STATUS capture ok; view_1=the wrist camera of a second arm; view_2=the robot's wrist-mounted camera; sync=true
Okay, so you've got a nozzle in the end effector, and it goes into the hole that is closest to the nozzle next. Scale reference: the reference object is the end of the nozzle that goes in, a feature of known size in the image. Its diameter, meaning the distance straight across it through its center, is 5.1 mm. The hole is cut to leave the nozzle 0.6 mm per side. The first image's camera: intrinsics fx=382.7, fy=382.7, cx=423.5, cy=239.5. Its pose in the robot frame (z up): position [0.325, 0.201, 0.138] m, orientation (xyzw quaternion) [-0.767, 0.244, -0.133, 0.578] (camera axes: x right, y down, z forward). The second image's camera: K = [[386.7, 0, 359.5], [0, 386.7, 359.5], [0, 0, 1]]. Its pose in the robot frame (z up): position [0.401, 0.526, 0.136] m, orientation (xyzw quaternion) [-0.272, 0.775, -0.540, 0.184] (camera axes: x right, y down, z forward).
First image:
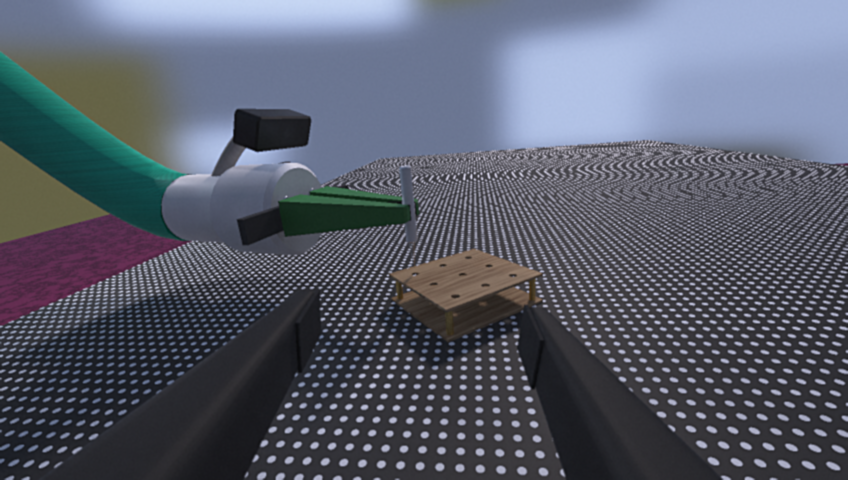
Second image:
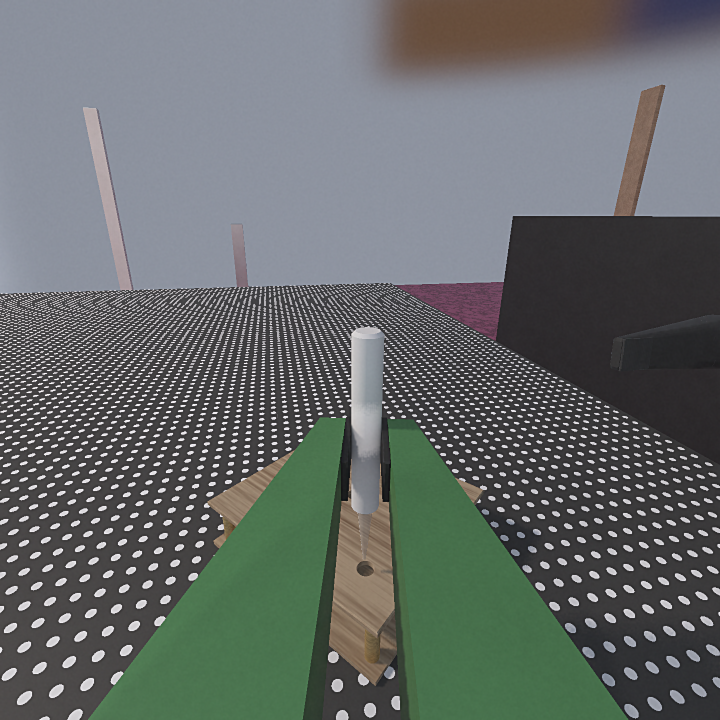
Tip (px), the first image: (414, 267)
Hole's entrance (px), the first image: (415, 273)
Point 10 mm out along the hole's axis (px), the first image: (414, 262)
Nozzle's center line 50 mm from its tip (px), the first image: (408, 205)
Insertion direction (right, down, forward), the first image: [0.08, 0.95, 0.30]
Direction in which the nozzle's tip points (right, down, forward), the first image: [0.08, 0.95, 0.30]
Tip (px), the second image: (364, 558)
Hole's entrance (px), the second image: (365, 568)
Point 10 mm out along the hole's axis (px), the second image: (365, 545)
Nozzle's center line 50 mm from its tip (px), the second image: (366, 427)
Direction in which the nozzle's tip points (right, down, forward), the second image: [-0.01, 0.94, 0.35]
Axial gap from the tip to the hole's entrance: 5.2 mm
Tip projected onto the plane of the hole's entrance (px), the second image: (363, 570)
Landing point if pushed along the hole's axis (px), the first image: (414, 273)
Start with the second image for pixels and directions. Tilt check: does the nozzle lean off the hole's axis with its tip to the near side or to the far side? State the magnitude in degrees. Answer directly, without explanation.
0 degrees
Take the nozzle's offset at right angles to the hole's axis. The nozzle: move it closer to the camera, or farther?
Farther
